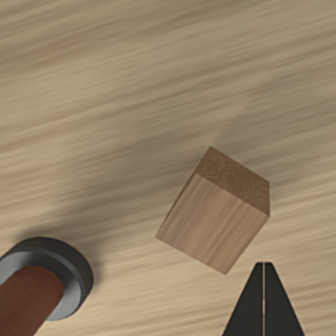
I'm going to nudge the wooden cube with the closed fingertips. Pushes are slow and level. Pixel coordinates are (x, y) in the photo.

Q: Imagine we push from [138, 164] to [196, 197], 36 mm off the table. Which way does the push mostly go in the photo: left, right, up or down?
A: right

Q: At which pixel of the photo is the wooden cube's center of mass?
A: [217, 206]

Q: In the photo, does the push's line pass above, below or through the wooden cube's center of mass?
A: Through it

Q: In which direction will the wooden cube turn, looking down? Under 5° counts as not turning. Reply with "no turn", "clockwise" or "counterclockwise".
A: no turn
